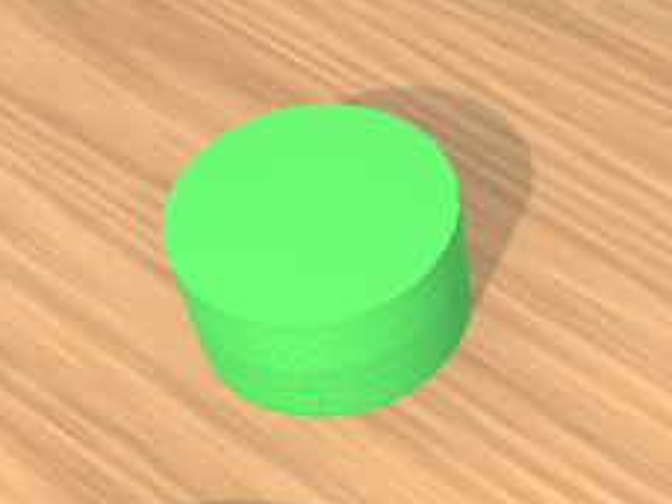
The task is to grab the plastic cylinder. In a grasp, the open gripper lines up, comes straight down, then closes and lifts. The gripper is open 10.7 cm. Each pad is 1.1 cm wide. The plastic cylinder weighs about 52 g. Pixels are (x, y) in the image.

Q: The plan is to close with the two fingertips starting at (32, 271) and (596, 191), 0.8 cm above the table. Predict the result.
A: It's held firmly, and lifts cleanly.
